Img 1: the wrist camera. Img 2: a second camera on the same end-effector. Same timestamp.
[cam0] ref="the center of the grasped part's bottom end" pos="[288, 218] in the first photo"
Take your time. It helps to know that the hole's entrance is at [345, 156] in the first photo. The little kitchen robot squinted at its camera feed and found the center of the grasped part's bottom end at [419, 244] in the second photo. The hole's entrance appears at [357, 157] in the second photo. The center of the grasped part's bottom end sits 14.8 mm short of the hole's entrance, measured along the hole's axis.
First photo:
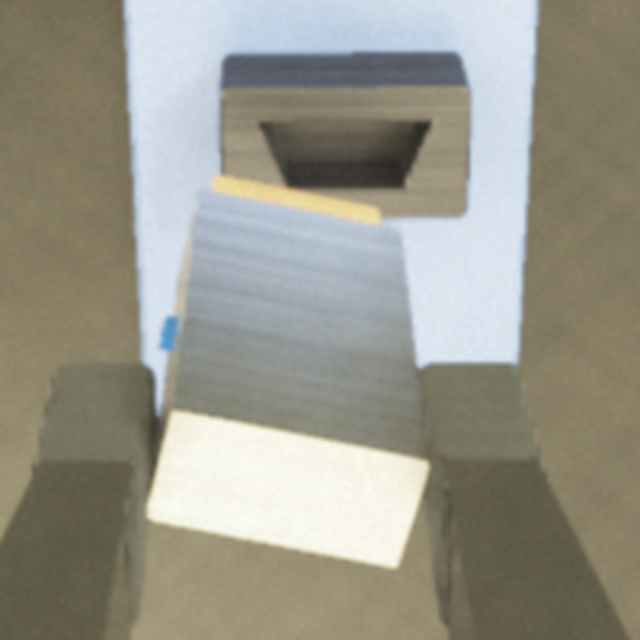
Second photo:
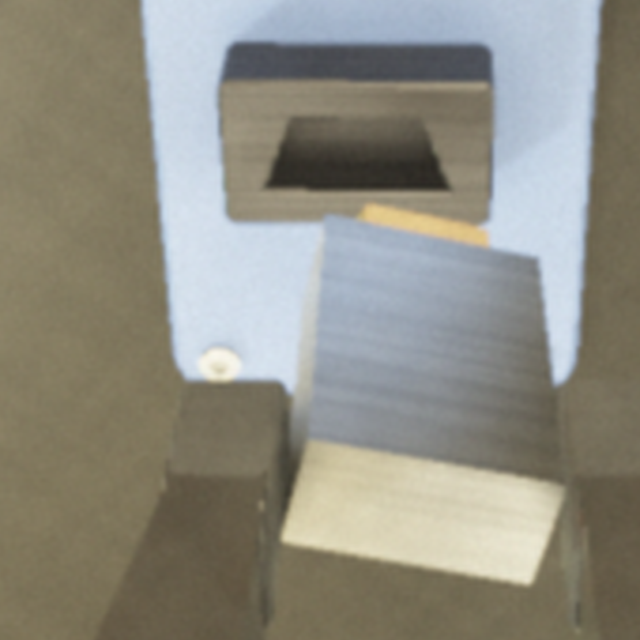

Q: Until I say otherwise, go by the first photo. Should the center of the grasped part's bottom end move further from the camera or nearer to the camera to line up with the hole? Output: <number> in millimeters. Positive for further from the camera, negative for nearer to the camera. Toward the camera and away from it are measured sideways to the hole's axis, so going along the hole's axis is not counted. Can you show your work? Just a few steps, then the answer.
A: The first photo: tip at [288, 218], hole at [345, 156]
The second photo: tip at [419, 244], hole at [357, 157]
Let g be the gap along the axis, d the offset away from the first photo's camera, and s the offset to the right in the first photo
s ≈ -6.6 mm
In the first photo it looks 5.9 mm out along the axis: 0.51 g + 0.86 d + 0.03 s = 5.9
In the second photo it looks 8.2 mm out along the axis: 0.5 g - 0.86 d + 0.1 s = 8.2
Solving: g = 14.8 mm, d = -1.7 mm
Answer: 1.7

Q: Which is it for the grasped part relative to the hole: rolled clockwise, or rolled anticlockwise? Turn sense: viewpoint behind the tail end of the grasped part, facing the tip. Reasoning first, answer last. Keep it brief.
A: Across its tip, its midline runs from [212, 203] to [364, 234]
Matched to the hole, that would run from [211, 218] to [366, 218]
So it's rolled about 14° clockwise
Answer: Clockwise
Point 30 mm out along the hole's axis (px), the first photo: [359, 318]
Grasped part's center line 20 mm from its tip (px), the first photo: [287, 339]
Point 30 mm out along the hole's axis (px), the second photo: [345, 323]
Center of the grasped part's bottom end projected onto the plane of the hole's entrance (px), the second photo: [419, 168]
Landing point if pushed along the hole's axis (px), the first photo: [287, 147]

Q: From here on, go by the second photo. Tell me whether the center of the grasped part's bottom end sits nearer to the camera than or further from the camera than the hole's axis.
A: Further
